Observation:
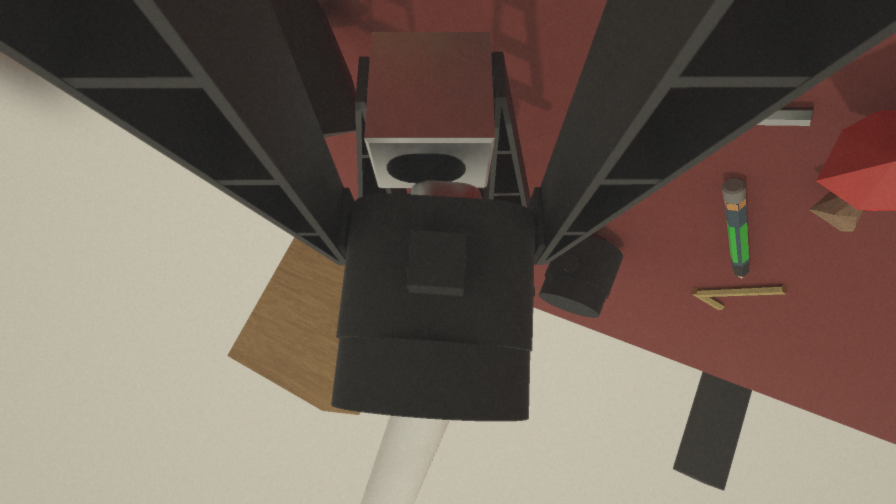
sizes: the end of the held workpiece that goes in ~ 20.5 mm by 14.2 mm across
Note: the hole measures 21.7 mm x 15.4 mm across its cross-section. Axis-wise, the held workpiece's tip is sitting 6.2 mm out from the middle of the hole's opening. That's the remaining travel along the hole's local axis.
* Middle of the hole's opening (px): (426, 169)
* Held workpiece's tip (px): (446, 190)
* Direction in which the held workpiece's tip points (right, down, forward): [0.07, -0.97, 0.25]
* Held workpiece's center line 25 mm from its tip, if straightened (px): (446, 272)
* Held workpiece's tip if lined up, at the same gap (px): (426, 188)
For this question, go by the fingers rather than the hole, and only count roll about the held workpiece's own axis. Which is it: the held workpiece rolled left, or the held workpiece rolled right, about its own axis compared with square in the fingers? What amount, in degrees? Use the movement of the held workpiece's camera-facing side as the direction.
0°
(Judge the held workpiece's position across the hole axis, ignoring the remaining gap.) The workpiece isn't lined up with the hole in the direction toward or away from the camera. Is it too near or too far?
Too far
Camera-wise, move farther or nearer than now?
Nearer
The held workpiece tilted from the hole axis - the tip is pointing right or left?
Right
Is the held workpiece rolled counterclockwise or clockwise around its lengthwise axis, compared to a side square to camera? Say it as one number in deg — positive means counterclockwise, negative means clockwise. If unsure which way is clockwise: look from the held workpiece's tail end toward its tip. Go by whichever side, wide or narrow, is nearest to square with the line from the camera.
+2
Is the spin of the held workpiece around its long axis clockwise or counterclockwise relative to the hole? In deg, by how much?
0°
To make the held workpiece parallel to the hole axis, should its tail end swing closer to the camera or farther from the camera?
Closer
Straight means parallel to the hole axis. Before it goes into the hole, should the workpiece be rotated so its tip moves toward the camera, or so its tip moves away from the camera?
It should be rotated so its tip moves away from the camera.
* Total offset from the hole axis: 0.0059 m
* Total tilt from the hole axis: 7°
